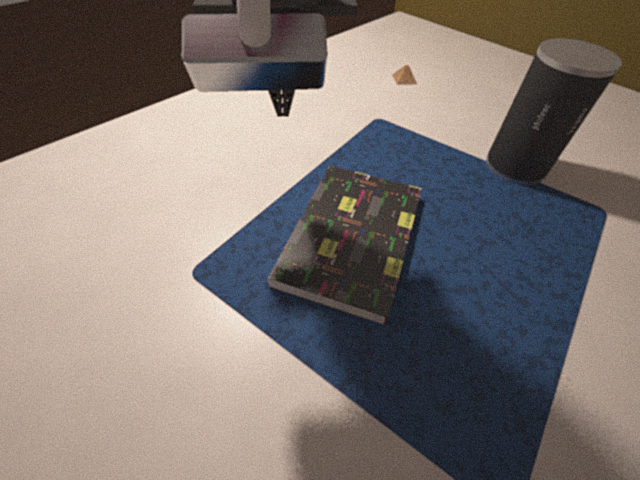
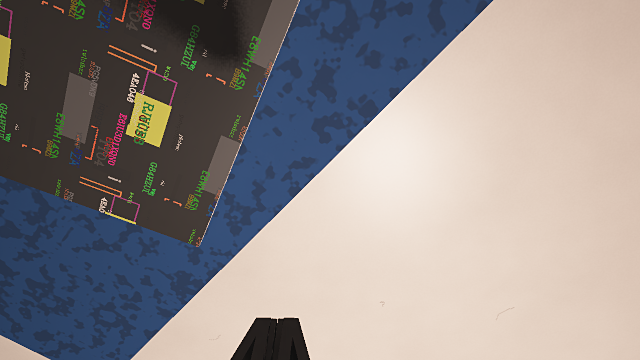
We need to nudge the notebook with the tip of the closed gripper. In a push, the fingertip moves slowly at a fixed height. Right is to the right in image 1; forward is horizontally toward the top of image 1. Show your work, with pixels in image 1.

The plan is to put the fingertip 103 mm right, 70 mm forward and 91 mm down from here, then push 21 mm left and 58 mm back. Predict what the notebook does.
Center of mass: (353, 232)
Path: (383, 156) to (369, 191)
Looking along the push, its line passes 1 mm left of the center of mass.
That leaves almost no lever to turn it.
Answer: It slides along with almost no turn.
